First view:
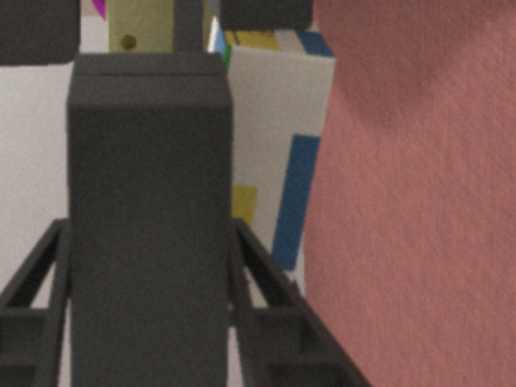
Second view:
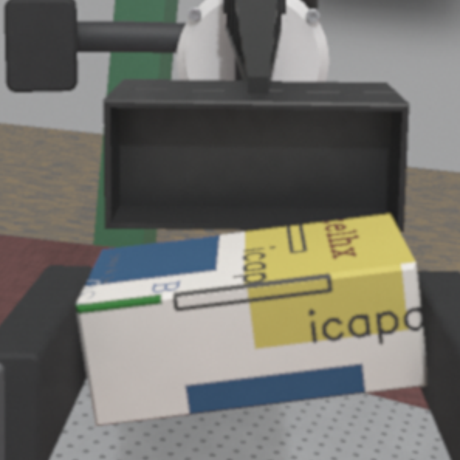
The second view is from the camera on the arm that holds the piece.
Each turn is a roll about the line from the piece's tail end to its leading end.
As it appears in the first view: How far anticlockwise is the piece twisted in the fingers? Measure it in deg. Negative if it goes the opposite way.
-8
